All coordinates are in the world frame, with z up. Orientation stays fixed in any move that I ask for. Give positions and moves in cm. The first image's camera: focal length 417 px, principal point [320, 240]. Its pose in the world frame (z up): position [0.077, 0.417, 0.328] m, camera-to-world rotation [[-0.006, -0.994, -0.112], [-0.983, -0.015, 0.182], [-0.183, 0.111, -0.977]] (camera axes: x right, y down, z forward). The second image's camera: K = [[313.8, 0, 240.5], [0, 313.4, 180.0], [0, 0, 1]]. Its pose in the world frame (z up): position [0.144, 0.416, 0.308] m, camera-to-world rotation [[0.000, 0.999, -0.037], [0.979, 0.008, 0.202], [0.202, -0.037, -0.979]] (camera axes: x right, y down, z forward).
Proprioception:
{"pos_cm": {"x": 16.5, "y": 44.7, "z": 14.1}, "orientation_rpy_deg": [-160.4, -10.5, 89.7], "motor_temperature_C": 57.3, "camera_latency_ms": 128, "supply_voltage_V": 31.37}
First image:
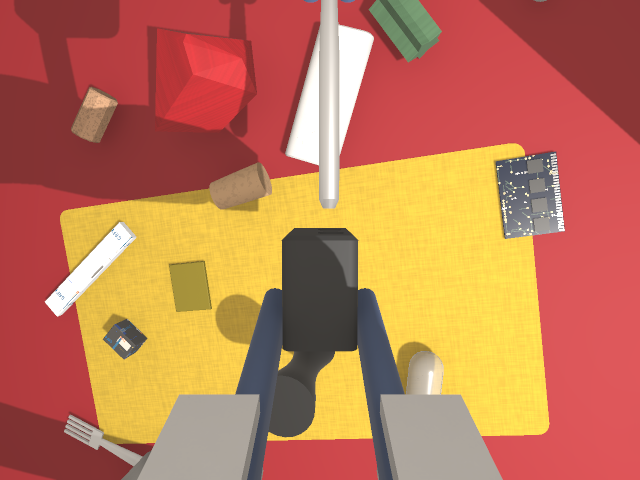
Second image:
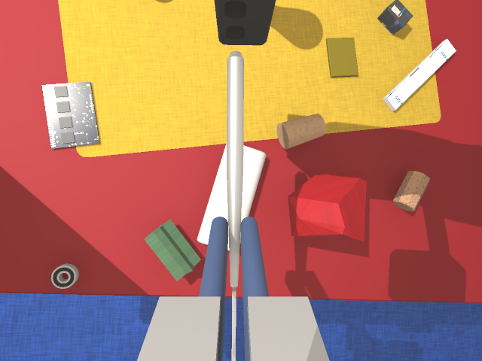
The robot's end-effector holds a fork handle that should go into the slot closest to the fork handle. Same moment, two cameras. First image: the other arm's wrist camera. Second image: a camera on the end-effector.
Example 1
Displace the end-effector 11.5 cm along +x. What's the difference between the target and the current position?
{"x": 11.5, "y": 0.0, "z": 0.0}
